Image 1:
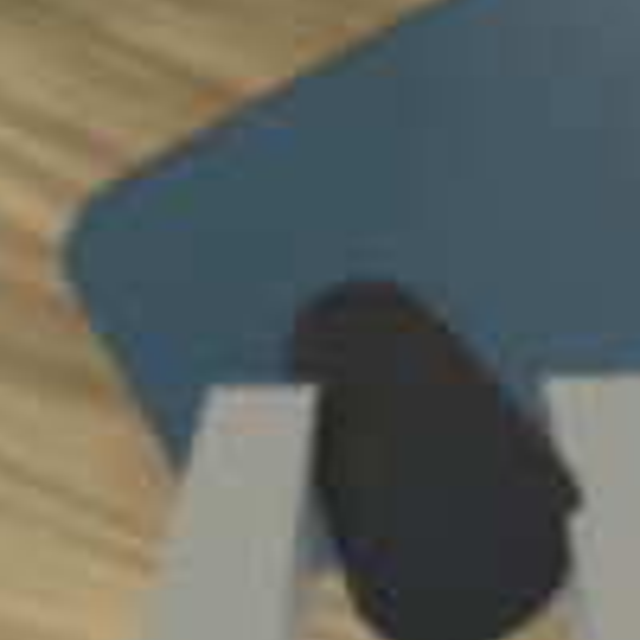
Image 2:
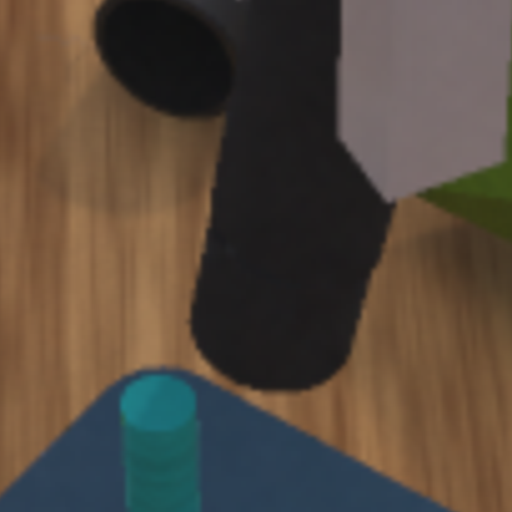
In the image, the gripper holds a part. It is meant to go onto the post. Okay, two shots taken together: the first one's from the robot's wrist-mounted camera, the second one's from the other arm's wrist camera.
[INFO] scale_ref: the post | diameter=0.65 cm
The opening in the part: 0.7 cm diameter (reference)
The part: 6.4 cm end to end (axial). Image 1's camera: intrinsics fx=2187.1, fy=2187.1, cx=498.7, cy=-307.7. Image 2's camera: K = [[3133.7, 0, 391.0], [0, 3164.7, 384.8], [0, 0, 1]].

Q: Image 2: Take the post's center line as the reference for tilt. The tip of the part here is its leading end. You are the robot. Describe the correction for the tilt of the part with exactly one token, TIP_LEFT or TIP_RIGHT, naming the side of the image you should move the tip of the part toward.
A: TIP_RIGHT
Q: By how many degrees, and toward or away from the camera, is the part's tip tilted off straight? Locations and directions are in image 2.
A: 4 degrees, away from the camera.
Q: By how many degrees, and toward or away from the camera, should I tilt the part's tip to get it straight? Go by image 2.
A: 4 degrees, toward the camera.
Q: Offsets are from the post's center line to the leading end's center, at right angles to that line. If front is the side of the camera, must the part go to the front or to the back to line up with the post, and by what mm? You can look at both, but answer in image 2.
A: To the front, 4.3 mm.
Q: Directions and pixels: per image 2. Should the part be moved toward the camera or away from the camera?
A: toward the camera
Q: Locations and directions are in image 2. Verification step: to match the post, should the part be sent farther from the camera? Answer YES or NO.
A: NO
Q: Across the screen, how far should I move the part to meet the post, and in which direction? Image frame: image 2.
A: 9.8 mm to the left
